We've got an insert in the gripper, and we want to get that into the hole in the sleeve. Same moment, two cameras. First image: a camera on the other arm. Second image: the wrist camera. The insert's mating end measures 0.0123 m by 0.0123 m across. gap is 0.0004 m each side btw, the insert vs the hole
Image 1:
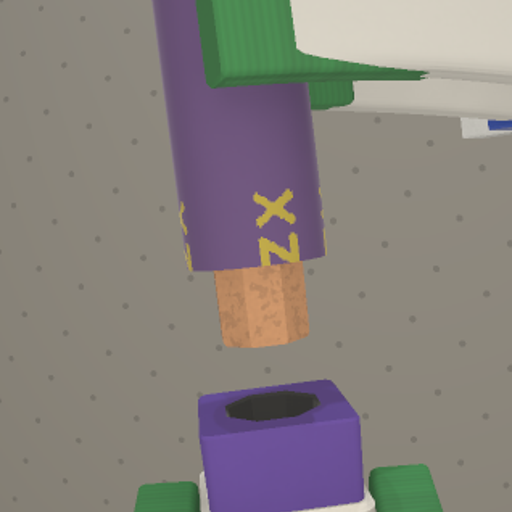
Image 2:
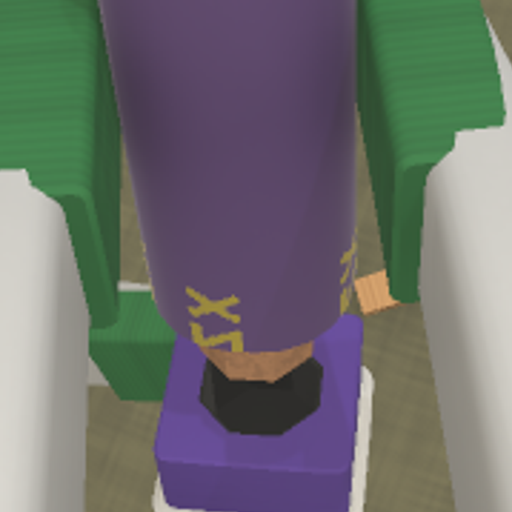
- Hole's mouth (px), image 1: [272, 405]
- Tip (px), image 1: [265, 338]
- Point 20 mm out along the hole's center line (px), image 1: [257, 271]
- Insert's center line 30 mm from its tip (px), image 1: [240, 131]
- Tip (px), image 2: [258, 335]
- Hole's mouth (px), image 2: [261, 384]
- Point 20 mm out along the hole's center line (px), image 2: [253, 282]
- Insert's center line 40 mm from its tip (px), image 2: [235, 73]
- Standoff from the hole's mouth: 10.2 mm
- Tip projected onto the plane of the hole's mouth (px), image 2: [262, 384]
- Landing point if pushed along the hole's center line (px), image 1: [272, 404]
